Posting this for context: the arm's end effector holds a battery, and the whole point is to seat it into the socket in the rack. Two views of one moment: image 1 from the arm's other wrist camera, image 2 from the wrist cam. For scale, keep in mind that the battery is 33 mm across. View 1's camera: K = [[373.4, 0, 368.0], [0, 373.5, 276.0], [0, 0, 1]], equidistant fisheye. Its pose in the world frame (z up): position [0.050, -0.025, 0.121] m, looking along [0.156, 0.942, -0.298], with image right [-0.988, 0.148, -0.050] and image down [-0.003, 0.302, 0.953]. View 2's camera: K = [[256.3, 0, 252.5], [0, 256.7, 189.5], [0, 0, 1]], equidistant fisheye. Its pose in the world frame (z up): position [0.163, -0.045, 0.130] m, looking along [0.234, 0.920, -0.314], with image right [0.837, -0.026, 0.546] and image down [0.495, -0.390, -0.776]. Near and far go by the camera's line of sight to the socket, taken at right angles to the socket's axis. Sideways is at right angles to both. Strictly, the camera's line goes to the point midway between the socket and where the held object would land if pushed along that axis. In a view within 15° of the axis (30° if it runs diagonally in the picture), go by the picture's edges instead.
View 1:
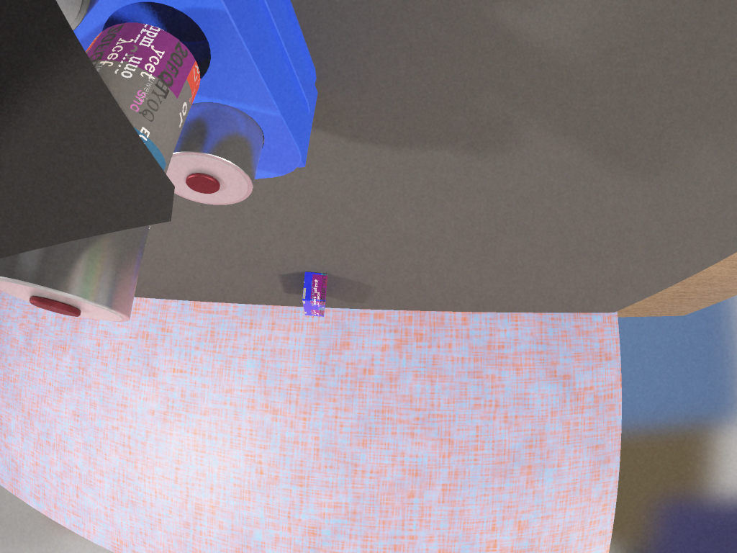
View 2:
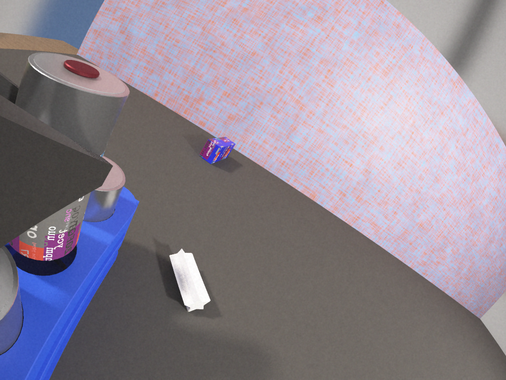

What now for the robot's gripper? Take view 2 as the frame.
It's lined up and straight, so guide it straight in.
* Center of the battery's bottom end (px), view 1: (142, 70)
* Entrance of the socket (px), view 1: (153, 50)
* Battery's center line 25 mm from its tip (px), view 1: (104, 147)
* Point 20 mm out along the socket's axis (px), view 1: (125, 103)
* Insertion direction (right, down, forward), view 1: [0.05, -0.95, 0.30]
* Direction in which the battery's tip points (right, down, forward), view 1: [0.05, -0.95, 0.30]
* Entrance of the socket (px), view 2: (40, 241)
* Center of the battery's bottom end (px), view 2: (41, 227)
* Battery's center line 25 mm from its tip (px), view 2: (49, 174)
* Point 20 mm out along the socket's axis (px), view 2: (44, 204)
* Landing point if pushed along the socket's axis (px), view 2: (39, 241)
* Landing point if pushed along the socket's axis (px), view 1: (154, 50)
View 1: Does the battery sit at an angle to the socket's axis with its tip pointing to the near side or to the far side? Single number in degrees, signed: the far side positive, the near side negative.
0
